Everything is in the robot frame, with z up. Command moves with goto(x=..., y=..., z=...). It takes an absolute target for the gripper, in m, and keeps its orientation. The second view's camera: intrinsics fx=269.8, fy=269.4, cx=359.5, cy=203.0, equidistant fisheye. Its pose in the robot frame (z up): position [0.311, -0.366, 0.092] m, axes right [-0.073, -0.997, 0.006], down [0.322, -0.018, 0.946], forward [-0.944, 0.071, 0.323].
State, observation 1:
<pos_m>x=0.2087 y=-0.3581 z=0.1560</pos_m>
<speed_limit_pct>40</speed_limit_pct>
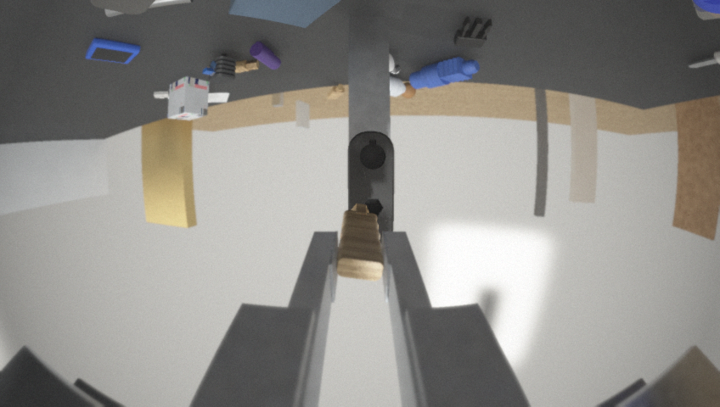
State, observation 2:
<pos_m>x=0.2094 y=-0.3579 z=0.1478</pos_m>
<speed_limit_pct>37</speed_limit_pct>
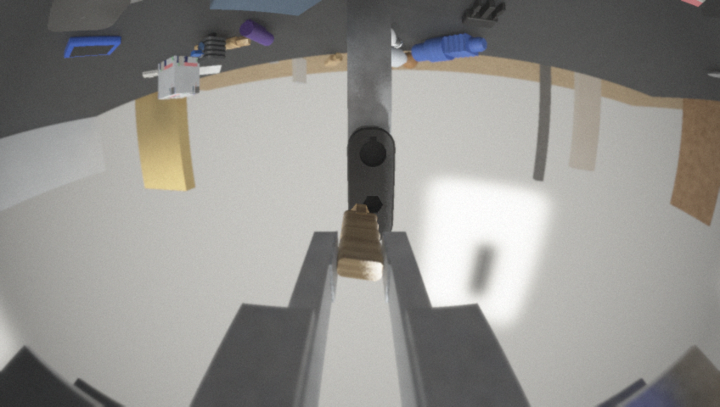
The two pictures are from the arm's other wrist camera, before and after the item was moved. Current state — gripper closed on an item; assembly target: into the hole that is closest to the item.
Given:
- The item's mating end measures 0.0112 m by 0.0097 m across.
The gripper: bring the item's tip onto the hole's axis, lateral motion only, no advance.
goto(x=0.2088, y=-0.3659, z=0.1472)
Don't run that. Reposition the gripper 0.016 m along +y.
goto(x=0.2094, y=-0.3419, z=0.1478)
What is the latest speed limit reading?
37%
